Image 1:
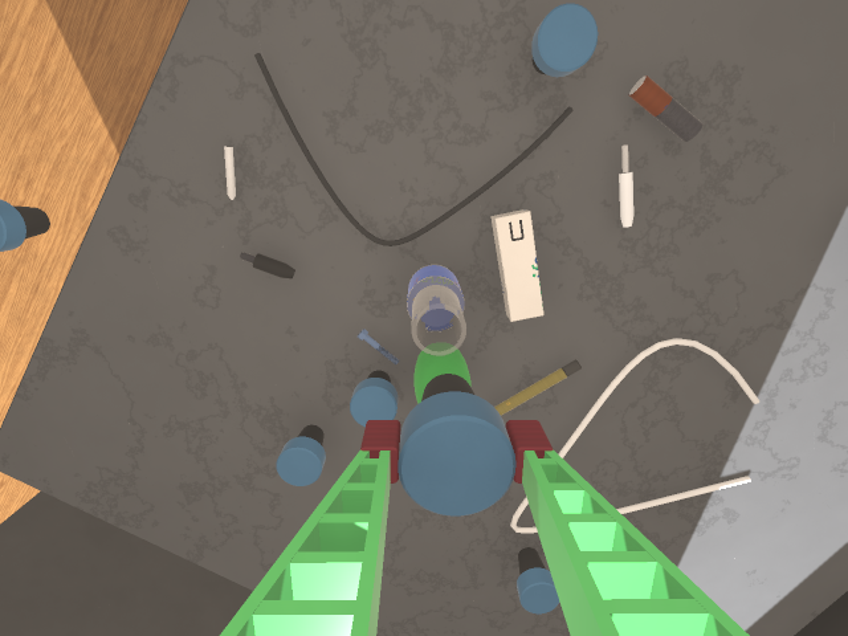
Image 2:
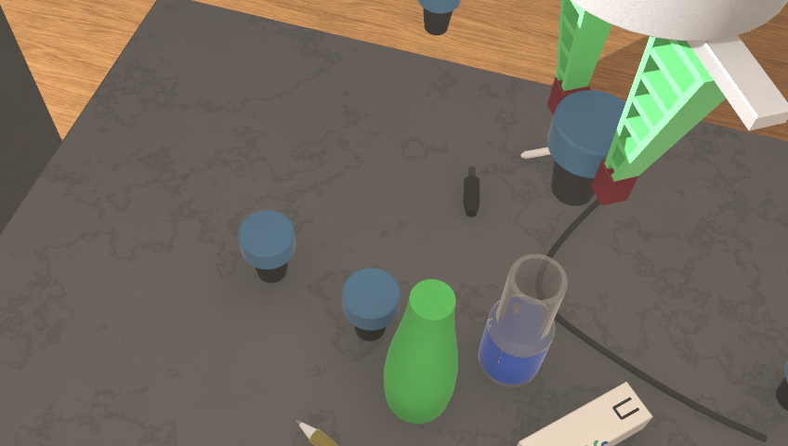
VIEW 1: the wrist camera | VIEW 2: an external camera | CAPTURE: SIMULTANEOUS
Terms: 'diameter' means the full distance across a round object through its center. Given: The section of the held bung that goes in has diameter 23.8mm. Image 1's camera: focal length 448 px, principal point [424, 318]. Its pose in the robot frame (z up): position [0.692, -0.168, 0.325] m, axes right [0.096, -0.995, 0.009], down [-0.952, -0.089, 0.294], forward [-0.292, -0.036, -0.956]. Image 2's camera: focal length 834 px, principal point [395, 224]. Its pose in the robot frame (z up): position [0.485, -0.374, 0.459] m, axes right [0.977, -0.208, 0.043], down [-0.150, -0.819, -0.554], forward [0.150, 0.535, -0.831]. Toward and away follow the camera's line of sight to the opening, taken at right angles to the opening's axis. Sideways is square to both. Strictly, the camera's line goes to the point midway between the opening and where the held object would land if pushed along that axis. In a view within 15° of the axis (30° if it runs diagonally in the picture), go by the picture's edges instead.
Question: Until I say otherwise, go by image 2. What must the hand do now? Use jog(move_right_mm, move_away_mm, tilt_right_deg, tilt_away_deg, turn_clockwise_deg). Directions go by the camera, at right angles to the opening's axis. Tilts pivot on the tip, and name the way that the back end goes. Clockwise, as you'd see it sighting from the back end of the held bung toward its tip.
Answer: jog(-0.3, 0.0, 0, 0, 0)
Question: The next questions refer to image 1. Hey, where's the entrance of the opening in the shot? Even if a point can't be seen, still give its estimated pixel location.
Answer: [439, 330]
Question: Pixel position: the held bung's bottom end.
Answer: [447, 396]
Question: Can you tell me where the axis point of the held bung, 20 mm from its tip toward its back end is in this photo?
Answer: [451, 424]
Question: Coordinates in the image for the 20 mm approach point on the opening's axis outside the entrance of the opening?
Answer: [440, 343]
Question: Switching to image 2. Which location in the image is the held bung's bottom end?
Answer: [572, 188]
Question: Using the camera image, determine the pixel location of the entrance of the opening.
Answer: [538, 278]
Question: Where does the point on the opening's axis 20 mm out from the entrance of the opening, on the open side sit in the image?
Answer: [546, 258]
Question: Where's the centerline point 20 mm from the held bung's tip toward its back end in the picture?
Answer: [583, 159]
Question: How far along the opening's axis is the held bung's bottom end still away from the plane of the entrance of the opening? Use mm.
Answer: 78 mm
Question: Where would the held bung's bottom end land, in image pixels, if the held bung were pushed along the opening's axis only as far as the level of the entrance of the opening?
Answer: [538, 278]
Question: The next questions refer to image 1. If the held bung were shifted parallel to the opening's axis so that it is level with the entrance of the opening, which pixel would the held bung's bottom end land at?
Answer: [439, 330]
